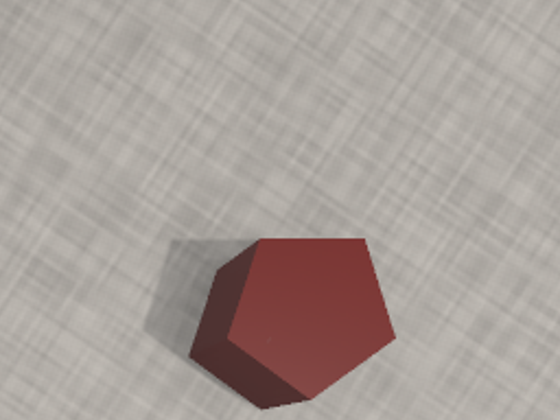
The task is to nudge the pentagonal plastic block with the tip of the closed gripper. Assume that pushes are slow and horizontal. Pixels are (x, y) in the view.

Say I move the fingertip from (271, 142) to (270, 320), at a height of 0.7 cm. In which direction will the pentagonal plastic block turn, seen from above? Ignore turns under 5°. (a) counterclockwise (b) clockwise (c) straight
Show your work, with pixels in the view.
In the view, it goes mostly down.
The center of mass is at (284, 322). Projected to the push's height, it's at (270, 329).
The push's line passes through the center of mass.
Pushing down, through the center of mass, slides it with almost no turn.
Answer: c
